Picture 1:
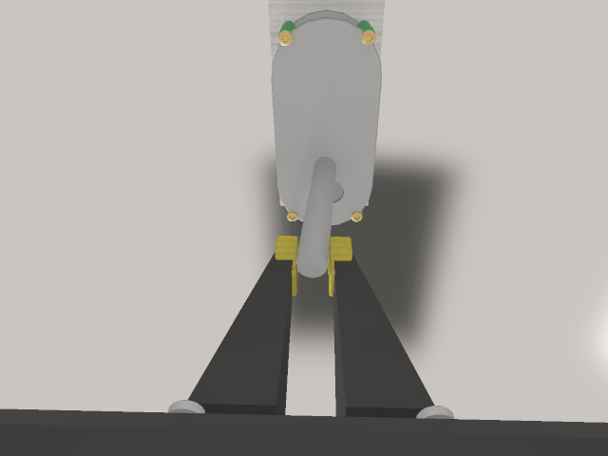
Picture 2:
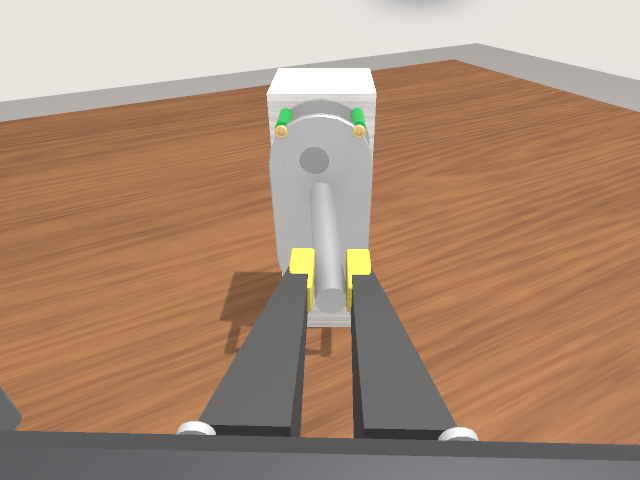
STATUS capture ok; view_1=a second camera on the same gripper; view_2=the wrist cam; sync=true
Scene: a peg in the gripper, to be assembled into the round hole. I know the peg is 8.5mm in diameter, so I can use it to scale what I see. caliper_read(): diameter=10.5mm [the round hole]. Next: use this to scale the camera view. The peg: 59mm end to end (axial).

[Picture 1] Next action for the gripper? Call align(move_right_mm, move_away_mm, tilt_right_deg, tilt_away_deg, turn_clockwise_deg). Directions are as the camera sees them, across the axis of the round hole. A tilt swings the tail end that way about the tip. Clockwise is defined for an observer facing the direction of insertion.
align(1.7, 12.0, 4, 0, 0)
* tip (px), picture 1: [325, 167]
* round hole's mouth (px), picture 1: [330, 192]
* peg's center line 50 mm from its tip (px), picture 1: [314, 244]
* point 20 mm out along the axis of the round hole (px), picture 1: [331, 219]
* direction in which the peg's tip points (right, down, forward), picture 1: [0.09, -0.57, 0.82]
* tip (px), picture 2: [321, 192]
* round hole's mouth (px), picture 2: [314, 160]
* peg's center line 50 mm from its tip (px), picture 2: [329, 278]
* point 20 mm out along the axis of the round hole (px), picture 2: [311, 186]
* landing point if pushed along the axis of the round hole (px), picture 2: [321, 190]
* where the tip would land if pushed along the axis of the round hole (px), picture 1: [325, 165]
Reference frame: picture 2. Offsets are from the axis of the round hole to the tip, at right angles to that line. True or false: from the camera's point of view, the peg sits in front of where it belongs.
False
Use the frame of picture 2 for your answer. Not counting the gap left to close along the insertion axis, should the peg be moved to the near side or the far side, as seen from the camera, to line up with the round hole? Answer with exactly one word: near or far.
near
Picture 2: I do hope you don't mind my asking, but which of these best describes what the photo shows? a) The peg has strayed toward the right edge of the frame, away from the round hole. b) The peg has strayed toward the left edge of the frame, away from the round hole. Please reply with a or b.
a
